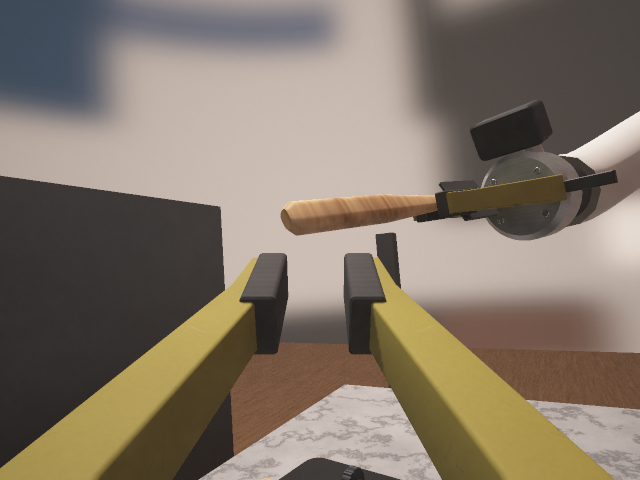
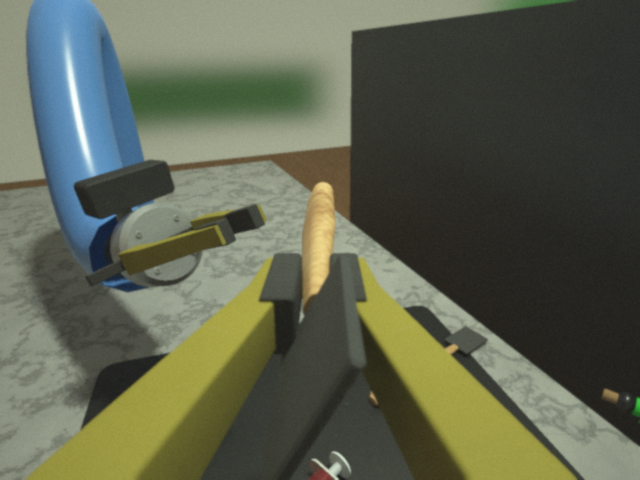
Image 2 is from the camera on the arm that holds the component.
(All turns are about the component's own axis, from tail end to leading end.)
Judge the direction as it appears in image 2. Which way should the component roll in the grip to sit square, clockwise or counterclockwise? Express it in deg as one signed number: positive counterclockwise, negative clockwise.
28
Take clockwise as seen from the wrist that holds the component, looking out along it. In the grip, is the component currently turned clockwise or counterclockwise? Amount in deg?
clockwise, 28°
